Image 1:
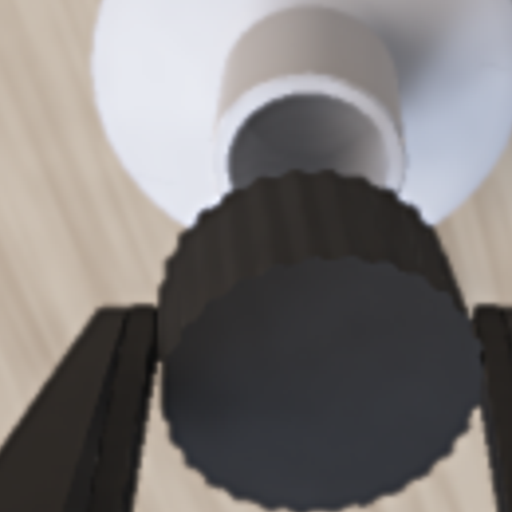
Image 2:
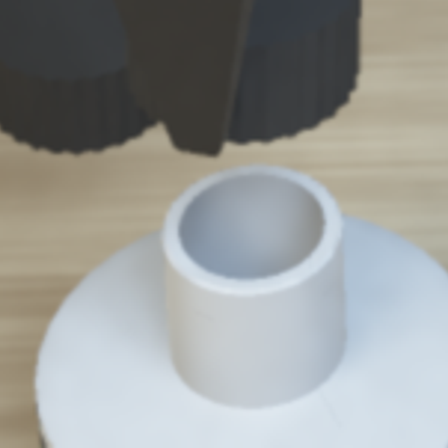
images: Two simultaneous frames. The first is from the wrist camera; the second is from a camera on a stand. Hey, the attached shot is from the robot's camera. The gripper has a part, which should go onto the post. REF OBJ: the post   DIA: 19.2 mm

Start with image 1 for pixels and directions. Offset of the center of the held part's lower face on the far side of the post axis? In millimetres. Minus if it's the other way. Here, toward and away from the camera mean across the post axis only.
0
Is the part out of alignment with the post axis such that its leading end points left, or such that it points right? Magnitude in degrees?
left, 6.7 degrees
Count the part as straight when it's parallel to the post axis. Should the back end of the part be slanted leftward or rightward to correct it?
It should be slanted leftward.
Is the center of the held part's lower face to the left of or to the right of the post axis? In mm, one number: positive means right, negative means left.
0
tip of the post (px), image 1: (308, 166)
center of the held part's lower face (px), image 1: (305, 299)
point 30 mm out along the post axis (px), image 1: (306, 347)
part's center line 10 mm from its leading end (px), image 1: (320, 373)
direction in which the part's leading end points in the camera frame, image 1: [-0.12, -0.46, 0.88]
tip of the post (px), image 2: (252, 226)
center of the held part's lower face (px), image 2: (243, 72)
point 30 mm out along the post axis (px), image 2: (241, 25)
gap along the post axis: 23 mm
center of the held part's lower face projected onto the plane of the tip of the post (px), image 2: (252, 227)
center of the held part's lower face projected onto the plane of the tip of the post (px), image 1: (306, 167)
